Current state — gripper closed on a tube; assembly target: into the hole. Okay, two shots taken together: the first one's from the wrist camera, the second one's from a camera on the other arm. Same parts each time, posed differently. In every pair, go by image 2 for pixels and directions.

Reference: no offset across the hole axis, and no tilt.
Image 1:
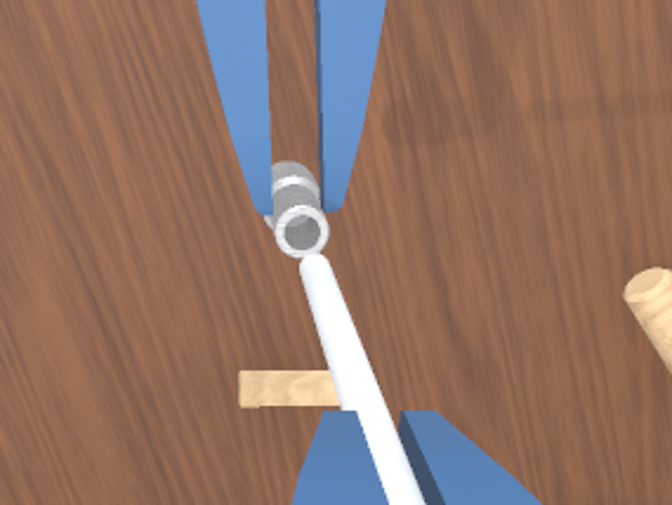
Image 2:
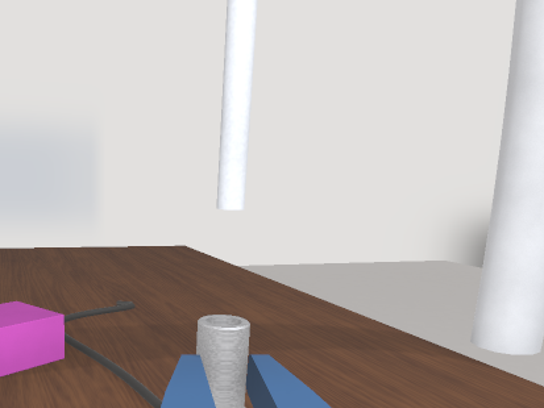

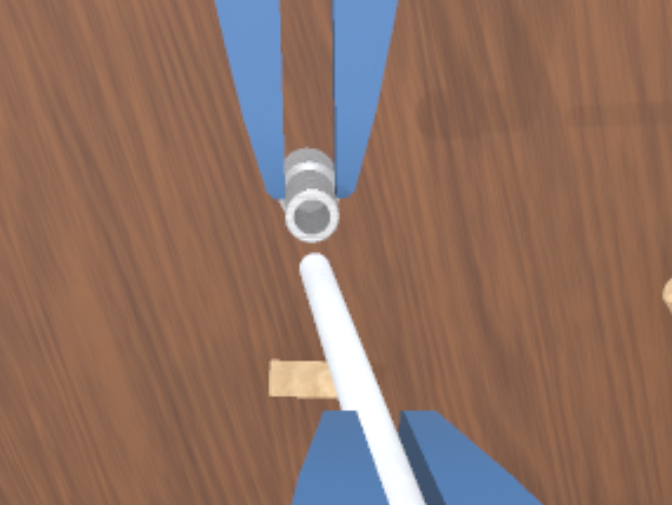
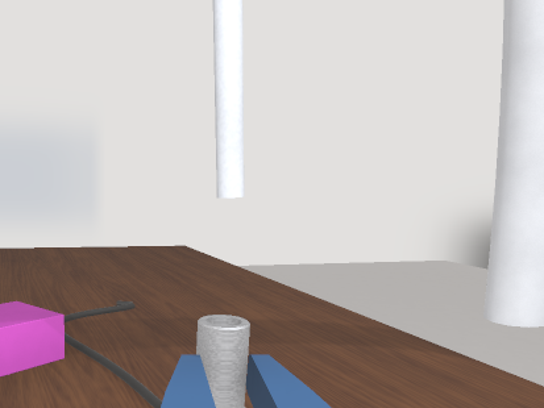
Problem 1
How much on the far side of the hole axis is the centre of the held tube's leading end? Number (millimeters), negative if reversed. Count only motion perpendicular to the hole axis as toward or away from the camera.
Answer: 3.0
